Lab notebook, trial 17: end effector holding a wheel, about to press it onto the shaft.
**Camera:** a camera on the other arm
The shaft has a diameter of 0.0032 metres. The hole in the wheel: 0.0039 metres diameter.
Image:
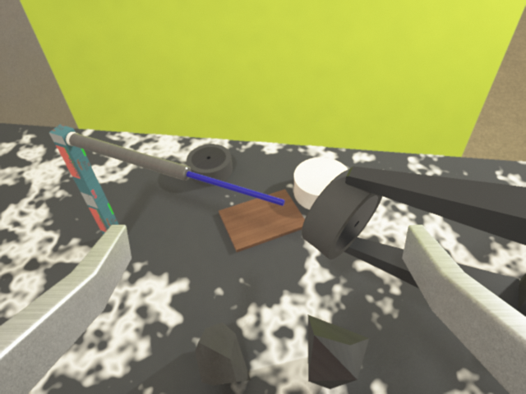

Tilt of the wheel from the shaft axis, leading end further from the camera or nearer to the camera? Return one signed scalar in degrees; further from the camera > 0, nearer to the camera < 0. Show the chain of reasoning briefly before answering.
If it were straight, the wheel would be seen about 81° from end-on
It's seen about 73° from end-on
Its rear end leans 81 - 73 = 8° nearer to the camera, so its leading end points further from the camera
Final answer: 8

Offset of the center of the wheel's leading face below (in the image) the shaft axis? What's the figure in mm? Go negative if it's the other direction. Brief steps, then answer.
Leading end at (328, 204), shaft at (283, 203)
Gap along the axis ≈ 22.4 mm
Pushed straight on, it lands at (286, 191)
Its miss has a component of 11.5 px toward the top of the picture
Scale that way ≈ 1.97 px/mm
Offset = 11.5 / 1.97 = 5.8 mm
Final answer: -5.8

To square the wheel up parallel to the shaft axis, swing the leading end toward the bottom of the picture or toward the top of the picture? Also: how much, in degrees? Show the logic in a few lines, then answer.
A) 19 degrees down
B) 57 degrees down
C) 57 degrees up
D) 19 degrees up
Leading end at (328, 204)
10 mm back along its center line: (345, 216)
If it were straight, that would be at (348, 210)
The difference has a component of 6.7 px toward the bottom of the picture
At about 2.09 px/mm, that's 6.7 / 2.09 = 3.2 mm
Its rear end leans asin(3.2 / 10) = 19° that way, so its leading end points toward the top of the picture
Final answer: A

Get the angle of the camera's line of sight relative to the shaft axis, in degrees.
75

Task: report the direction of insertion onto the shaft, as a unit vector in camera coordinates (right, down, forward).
[-0.91, -0.28, 0.32]

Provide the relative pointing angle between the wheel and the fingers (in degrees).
20

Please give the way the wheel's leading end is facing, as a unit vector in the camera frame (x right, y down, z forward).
[-0.72, -0.55, 0.43]

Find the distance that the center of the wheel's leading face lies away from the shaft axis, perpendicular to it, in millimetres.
6.0
